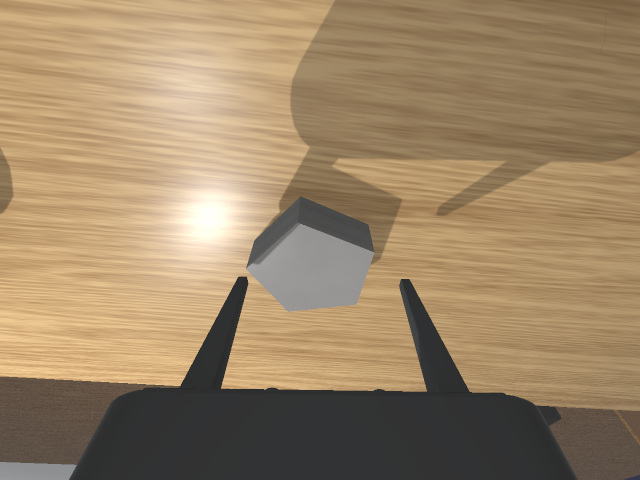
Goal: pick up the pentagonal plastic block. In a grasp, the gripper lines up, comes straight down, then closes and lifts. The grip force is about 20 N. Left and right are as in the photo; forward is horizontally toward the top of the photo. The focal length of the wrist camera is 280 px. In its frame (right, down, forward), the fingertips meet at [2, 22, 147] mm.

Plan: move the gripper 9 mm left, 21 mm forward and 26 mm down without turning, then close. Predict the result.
A finger catches its edge, and pushes it aside.

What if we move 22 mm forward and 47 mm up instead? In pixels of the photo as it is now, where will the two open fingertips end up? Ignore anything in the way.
[208, 337] and [441, 341]

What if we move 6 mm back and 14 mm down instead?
[254, 268] and [392, 270]

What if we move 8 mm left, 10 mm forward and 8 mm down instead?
[232, 256] and [384, 258]

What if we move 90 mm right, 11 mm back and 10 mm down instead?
[410, 280] and [549, 282]
